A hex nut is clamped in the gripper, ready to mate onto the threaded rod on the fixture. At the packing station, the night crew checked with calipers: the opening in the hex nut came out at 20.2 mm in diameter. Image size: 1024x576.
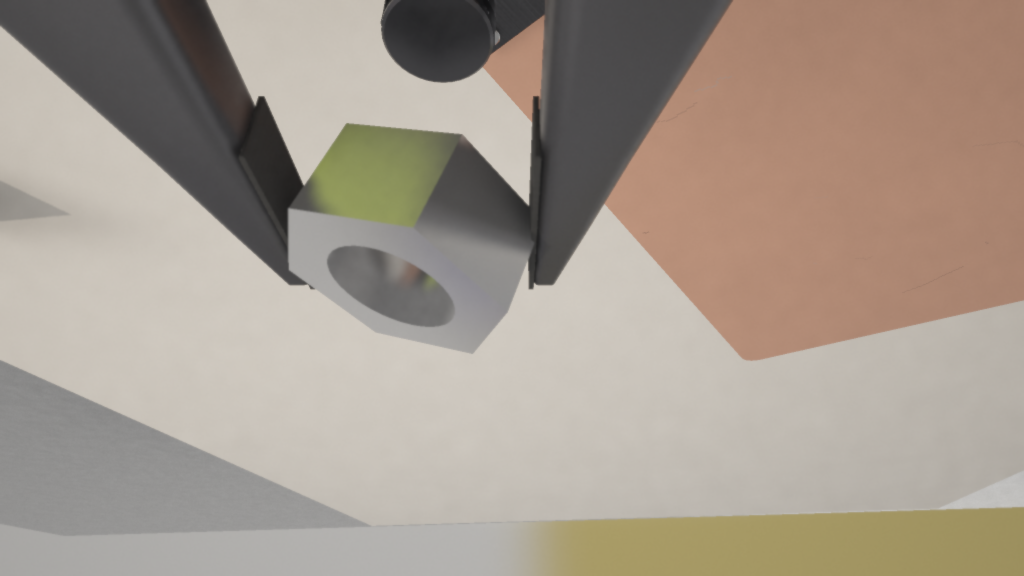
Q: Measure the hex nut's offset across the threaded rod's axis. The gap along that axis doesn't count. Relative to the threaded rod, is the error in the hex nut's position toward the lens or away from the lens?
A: Away from the lens

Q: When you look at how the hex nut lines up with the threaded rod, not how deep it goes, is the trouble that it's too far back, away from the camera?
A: Yes

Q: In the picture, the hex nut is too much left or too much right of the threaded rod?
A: Too much right

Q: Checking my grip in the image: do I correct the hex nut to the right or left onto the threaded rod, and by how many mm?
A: Left, 1.9 mm

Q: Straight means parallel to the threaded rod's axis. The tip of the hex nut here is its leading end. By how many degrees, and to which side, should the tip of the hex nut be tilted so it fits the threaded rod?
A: 18° to the left

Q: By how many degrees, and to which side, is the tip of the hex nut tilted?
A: 18° to the right

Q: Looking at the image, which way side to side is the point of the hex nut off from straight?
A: Right
